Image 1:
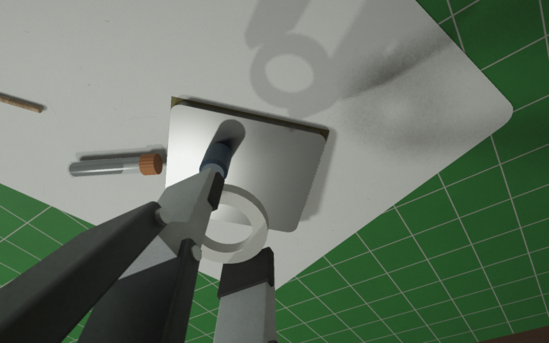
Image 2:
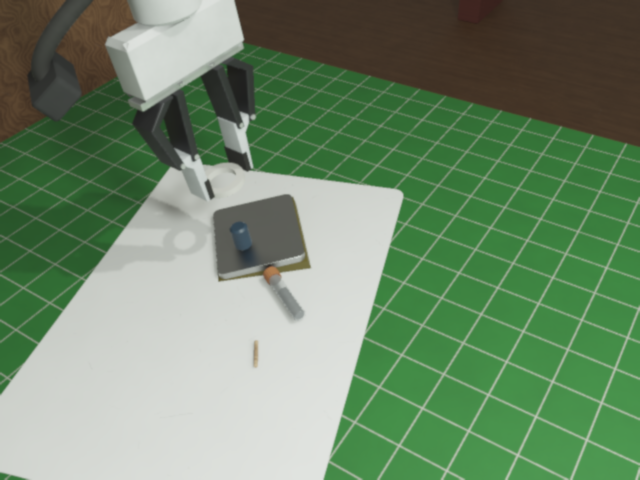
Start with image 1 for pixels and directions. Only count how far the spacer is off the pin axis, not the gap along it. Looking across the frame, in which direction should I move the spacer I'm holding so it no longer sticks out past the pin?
To the left.
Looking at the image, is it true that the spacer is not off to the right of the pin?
No
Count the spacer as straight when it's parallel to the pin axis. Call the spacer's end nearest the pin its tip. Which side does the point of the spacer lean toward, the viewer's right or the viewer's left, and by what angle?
The viewer's right, 5°
